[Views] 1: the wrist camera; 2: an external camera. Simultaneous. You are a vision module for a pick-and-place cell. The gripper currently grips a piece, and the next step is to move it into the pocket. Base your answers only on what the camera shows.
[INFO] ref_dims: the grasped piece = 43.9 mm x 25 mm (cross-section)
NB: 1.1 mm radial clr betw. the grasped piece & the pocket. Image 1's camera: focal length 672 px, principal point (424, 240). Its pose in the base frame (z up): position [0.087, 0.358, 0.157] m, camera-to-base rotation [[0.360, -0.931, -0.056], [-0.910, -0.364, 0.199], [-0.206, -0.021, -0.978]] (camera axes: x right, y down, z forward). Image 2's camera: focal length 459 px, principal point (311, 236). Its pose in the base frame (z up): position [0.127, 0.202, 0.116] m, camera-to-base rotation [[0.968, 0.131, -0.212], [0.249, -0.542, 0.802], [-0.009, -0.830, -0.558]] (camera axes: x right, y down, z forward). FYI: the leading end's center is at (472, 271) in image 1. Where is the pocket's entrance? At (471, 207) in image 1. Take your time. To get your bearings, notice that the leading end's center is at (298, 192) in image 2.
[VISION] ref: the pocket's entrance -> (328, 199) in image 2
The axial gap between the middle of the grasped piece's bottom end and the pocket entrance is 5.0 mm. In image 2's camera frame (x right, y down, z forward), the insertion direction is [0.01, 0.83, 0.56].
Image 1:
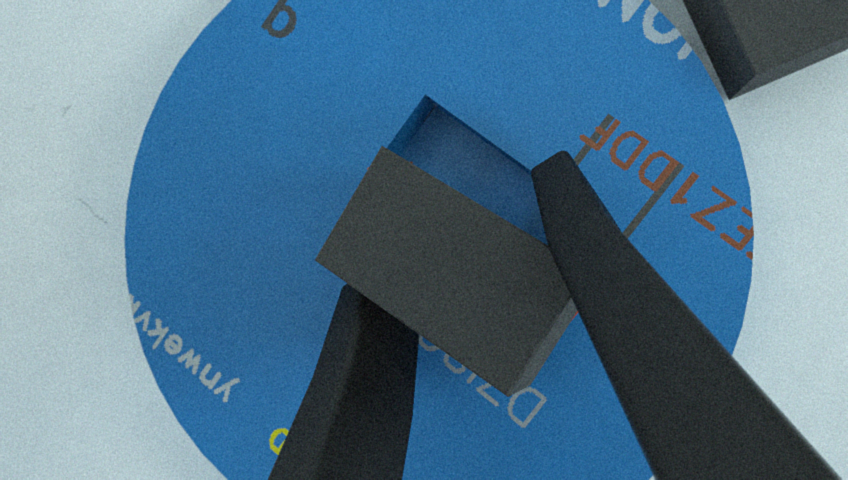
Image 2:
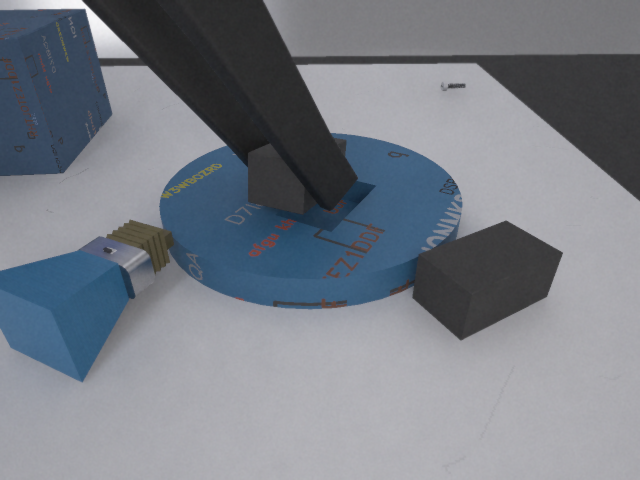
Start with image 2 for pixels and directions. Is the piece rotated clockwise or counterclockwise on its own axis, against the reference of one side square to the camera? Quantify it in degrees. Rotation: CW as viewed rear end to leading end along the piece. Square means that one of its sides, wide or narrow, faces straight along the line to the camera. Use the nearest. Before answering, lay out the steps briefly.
Across its leading end, its midline runs from (273, 187) to (324, 198)
Square to the camera, that would run from (270, 191) to (326, 194)
So it's rolled about 25° clockwise
So: Clockwise, 25°
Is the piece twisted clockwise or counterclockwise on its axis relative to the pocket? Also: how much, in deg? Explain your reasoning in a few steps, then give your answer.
Across its leading end, its midline runs from (273, 187) to (324, 198)
Matched to the pocket, that would run from (275, 186) to (323, 199)
So it's rolled about 6° counterclockwise
So: Counterclockwise, 6°
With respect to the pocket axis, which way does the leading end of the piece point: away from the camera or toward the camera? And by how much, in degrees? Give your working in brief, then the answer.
If it were straight, the piece would be seen about 62° from end-on
It's seen about 70° from end-on
Its rear end leans 70 - 62 = 8° away from the camera, so its leading end points toward the camera
So: Toward, 8°
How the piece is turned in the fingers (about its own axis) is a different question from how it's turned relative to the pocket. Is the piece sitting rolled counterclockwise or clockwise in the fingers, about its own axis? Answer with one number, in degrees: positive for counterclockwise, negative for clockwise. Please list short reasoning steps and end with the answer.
Across its leading end, its midline runs from (273, 187) to (324, 198)
Square in the fingers, that would run from (283, 184) to (315, 202)
So it's rolled about 30° counterclockwise
So: 30
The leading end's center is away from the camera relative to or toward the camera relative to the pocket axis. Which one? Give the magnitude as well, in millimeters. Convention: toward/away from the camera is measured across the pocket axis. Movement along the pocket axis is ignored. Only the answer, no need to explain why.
Toward, 2.6 mm
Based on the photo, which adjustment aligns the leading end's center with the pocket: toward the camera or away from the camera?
Away
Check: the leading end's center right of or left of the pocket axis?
Left
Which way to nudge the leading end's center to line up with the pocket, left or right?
Right
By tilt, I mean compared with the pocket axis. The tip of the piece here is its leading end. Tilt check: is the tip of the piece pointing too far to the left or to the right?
left
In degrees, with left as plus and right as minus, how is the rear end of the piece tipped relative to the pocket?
-4°
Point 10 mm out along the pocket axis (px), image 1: (464, 203)
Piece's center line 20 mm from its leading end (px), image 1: (443, 264)
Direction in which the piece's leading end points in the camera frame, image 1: [0.33, 0.10, 0.94]
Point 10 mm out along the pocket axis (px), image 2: (328, 179)
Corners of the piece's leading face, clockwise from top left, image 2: (248, 202), (295, 174), (342, 184), (303, 215)
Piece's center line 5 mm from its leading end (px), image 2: (299, 181)
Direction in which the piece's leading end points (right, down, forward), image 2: [-0.06, 0.90, 0.43]
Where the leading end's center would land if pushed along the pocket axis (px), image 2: (298, 202)
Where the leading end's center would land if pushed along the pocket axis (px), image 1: (475, 271)
